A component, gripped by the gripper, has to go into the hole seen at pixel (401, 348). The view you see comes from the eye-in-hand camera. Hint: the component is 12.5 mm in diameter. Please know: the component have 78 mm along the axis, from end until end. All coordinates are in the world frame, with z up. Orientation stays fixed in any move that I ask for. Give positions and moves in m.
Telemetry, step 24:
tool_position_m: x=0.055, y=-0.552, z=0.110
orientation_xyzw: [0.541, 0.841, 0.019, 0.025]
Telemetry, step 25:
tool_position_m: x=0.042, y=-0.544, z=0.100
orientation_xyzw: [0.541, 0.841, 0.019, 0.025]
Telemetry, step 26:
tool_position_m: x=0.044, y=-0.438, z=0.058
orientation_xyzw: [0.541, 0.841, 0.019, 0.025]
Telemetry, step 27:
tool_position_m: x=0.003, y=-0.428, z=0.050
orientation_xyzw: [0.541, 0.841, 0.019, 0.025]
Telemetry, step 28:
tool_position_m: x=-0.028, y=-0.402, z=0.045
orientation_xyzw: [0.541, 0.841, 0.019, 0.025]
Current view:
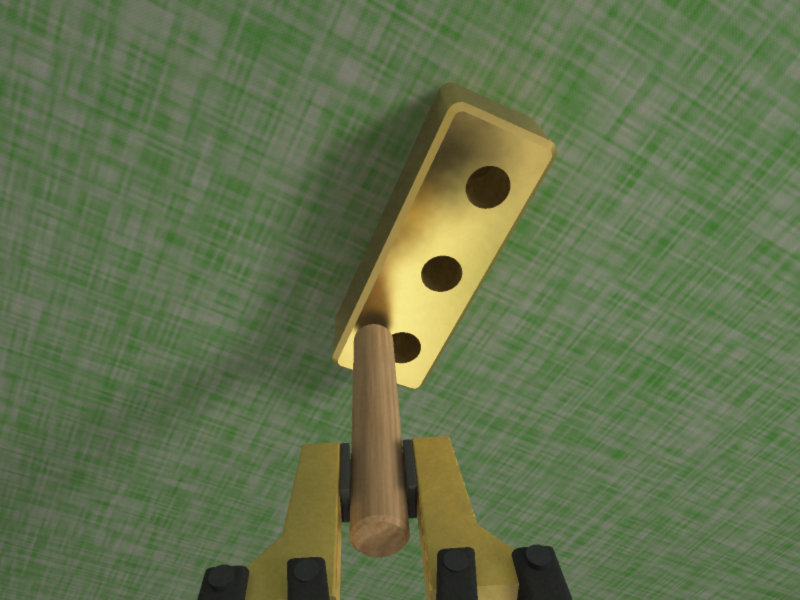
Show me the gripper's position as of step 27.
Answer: x=0.003, y=-0.428, z=0.050

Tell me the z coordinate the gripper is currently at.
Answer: 0.045 m

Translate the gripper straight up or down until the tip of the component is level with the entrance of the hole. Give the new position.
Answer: x=-0.028, y=-0.402, z=0.041
